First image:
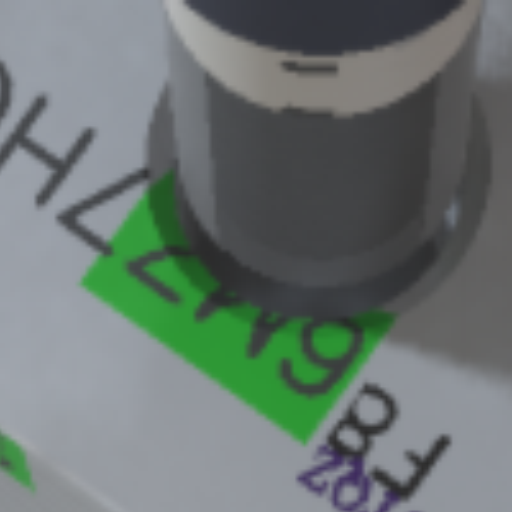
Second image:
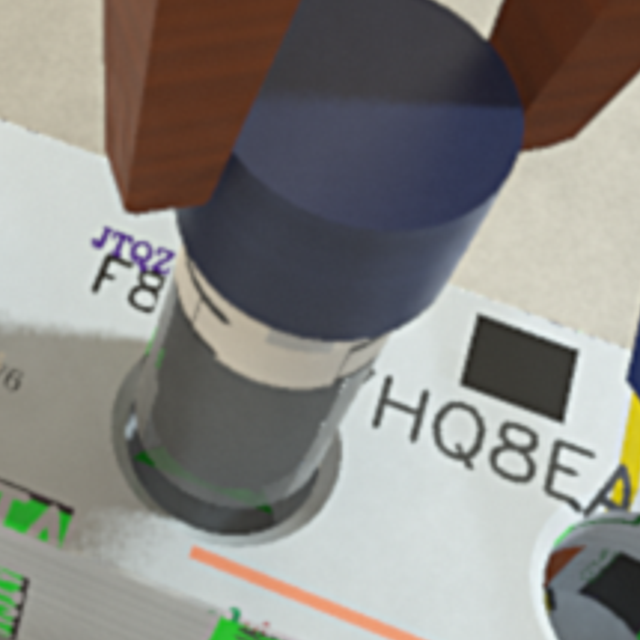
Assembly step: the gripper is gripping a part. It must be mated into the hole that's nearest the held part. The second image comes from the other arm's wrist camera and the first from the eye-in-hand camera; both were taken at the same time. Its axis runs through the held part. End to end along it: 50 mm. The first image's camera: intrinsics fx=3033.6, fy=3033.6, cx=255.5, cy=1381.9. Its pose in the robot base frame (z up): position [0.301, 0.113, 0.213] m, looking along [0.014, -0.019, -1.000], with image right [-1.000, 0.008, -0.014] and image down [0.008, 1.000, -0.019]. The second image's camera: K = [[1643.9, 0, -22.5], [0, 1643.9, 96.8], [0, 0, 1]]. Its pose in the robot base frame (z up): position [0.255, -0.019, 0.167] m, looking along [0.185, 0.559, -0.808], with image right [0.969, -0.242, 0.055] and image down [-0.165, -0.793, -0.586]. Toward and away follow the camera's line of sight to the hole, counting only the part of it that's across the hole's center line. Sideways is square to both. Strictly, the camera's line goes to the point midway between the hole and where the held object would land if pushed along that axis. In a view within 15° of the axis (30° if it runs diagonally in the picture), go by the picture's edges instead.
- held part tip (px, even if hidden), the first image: (321, 150)
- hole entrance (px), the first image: (317, 164)
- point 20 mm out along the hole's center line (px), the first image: (320, 10)
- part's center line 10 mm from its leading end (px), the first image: (322, 76)
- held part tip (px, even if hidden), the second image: (228, 420)
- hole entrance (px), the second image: (226, 434)
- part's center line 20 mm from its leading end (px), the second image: (273, 314)
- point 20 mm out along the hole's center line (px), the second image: (269, 331)
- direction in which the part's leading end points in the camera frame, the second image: [-0.06, 0.59, 0.81]
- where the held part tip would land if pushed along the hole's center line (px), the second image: (223, 432)
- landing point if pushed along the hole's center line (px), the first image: (320, 169)
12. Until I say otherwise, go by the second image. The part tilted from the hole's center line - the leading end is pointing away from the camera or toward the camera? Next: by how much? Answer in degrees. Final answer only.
0°
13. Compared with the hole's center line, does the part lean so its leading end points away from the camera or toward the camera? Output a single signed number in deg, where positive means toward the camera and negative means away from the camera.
0
